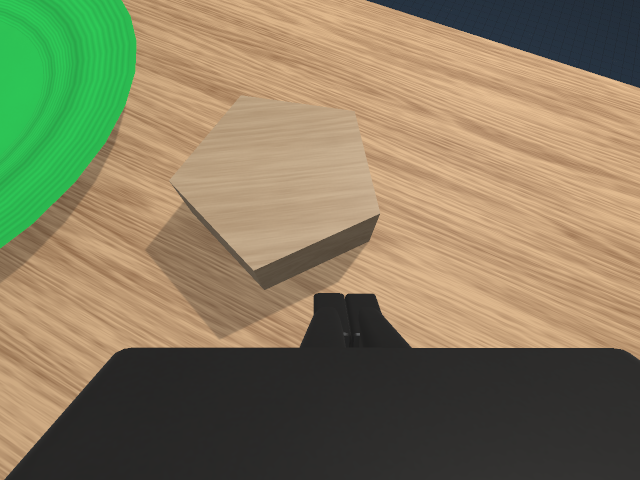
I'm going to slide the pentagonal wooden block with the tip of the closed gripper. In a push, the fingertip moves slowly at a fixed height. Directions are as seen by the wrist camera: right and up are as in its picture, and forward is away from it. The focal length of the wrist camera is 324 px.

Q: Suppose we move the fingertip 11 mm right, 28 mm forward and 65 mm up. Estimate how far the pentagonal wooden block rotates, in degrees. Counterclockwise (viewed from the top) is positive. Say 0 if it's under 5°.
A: 42

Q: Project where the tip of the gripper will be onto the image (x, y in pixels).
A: (364, 151)

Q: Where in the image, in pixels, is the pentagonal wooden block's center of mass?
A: (283, 186)
